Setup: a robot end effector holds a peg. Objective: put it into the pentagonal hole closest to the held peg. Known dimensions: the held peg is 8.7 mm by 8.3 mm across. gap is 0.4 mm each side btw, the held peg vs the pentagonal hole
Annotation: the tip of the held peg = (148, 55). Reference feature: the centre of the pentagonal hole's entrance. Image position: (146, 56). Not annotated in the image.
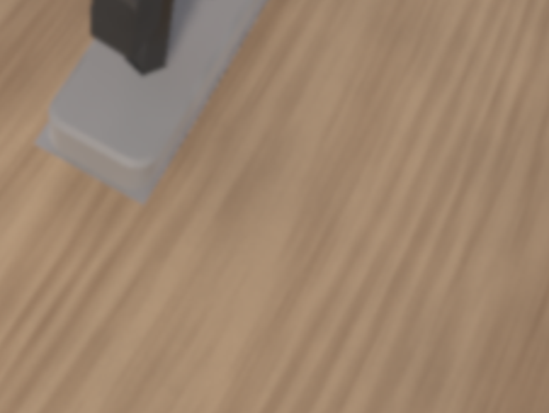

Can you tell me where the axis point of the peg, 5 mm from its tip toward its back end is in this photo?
(149, 46)

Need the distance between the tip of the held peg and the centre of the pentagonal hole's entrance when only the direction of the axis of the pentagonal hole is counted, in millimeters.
1.5

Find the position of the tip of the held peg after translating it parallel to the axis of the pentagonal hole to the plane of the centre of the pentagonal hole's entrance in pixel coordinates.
(148, 58)

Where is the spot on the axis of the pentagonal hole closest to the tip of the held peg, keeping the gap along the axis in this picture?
(147, 53)

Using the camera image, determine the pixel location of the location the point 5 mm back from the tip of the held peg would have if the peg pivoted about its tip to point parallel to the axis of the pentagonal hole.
(150, 44)

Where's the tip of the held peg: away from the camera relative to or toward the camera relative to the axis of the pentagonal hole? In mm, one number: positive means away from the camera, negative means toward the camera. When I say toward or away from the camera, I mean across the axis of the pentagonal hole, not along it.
-0.6

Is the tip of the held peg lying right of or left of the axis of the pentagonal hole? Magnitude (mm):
0.5 mm right

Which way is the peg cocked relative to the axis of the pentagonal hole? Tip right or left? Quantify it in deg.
1° right
